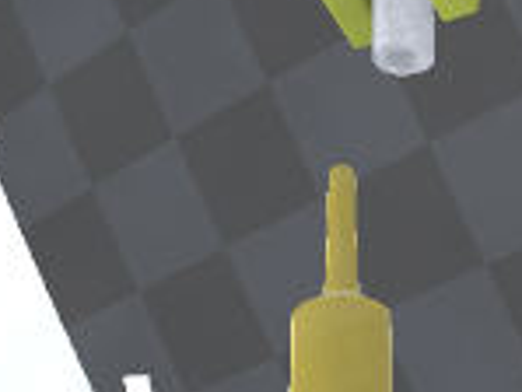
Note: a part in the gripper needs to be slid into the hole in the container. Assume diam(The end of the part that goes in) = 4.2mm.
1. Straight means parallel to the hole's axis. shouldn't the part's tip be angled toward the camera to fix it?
yes

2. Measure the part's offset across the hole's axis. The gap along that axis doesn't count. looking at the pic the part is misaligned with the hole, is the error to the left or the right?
to the left
